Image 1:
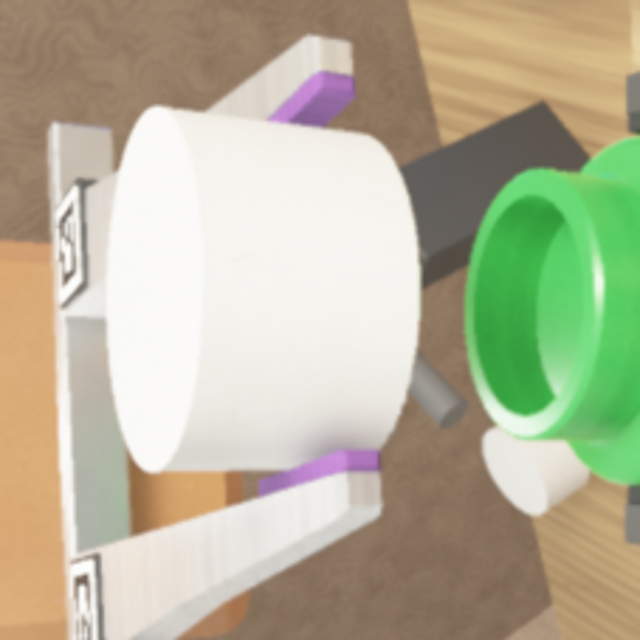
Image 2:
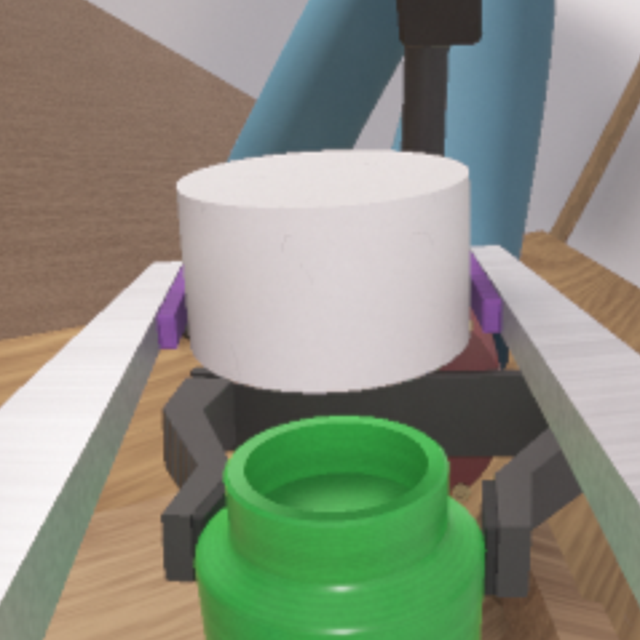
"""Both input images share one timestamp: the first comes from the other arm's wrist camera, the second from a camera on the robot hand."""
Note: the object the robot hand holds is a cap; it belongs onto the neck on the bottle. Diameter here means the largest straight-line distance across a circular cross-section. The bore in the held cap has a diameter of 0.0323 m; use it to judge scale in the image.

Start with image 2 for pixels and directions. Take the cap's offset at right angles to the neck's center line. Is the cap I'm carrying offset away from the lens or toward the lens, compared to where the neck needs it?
It's offset toward the lens.

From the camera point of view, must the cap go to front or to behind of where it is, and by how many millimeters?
To behind, 2.4 mm

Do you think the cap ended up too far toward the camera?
Yes
